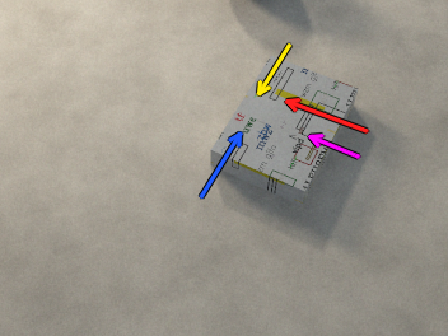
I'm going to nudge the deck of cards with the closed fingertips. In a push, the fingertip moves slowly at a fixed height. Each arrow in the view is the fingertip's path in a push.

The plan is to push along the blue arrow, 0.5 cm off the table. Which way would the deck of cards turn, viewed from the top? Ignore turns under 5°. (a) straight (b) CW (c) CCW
b
